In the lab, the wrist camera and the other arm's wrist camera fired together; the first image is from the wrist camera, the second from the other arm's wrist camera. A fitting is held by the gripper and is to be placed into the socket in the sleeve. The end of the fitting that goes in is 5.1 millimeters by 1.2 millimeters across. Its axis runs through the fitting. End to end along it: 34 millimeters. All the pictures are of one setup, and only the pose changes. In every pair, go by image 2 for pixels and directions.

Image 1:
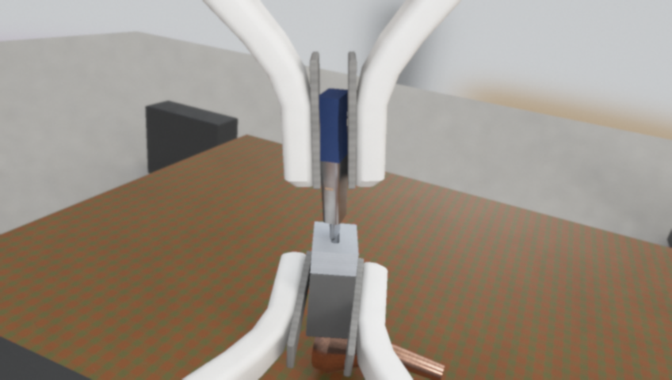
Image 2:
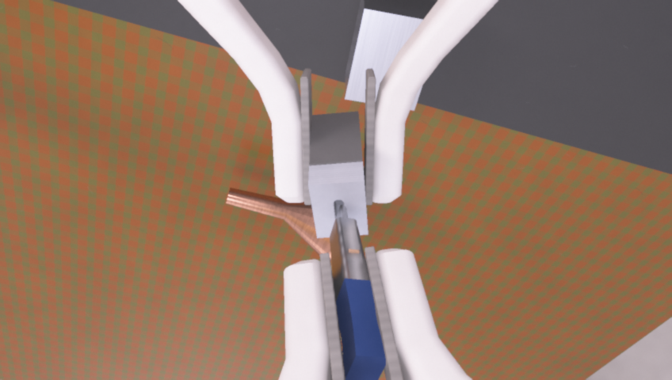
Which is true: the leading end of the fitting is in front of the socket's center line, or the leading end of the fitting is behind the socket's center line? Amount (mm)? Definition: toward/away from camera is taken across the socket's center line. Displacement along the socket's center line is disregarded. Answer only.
0 mm
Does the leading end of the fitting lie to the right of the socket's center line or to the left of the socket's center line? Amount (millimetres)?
0 mm
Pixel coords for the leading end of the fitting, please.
(340, 213)

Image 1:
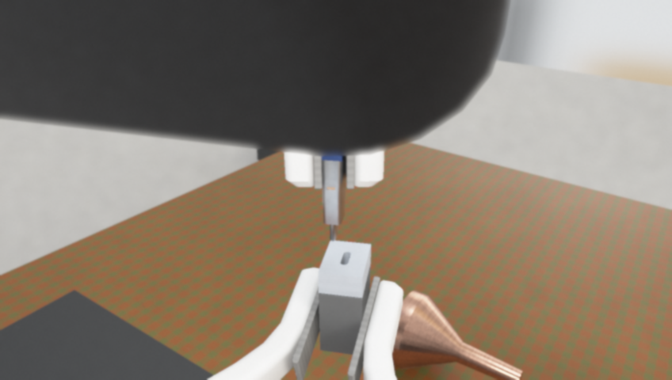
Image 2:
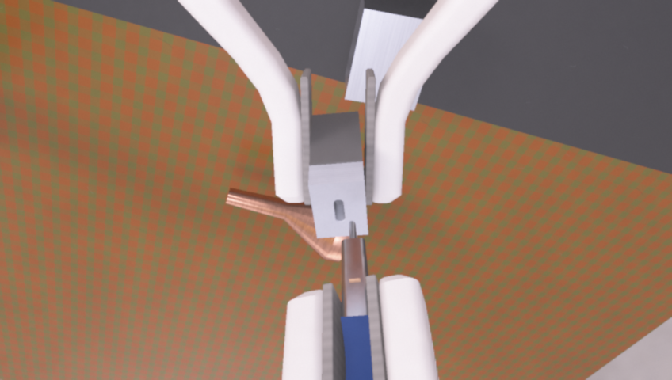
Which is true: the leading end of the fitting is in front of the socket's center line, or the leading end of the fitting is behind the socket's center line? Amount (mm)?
in front, 2 mm
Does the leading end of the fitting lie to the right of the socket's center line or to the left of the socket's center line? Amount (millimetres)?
right, 2 mm
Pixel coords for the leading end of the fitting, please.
(352, 228)
